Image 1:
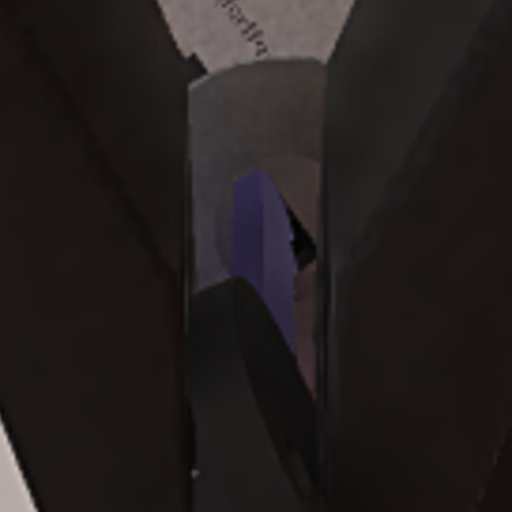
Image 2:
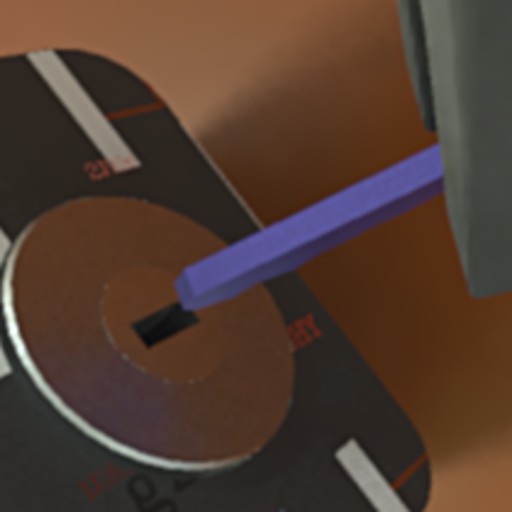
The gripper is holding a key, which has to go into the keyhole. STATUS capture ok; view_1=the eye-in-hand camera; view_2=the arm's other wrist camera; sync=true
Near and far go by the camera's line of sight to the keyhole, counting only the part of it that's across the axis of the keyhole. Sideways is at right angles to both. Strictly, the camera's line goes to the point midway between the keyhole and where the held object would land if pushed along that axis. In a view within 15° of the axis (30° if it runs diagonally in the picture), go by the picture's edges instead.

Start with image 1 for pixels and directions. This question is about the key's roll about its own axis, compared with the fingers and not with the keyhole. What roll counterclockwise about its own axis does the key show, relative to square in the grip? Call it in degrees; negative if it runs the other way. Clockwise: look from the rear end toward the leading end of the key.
24.4
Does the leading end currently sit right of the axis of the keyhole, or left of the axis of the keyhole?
Left
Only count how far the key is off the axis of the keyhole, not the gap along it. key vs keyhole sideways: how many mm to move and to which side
2 mm, right
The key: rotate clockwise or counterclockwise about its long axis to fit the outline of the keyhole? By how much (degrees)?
12.5° counterclockwise
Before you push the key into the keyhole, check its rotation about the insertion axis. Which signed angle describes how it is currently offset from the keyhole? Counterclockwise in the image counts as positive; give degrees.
-12.5°
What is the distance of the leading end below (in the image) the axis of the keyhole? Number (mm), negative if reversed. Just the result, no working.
-2
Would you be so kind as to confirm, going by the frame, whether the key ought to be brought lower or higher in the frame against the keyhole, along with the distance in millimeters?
Lower, 2 mm
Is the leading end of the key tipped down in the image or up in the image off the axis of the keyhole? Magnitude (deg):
20.5° up
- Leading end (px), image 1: (265, 202)
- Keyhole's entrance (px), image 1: (285, 229)
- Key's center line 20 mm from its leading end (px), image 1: (267, 293)
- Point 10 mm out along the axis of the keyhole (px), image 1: (289, 230)
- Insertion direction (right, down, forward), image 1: [-0.01, -0.23, 0.97]
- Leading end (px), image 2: (185, 296)
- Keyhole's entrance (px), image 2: (165, 323)
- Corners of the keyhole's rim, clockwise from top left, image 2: (128, 324), (183, 298), (201, 321), (147, 349)
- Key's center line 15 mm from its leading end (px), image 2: (320, 230)
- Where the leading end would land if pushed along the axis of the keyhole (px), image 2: (145, 335)
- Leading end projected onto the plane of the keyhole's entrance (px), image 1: (264, 203)
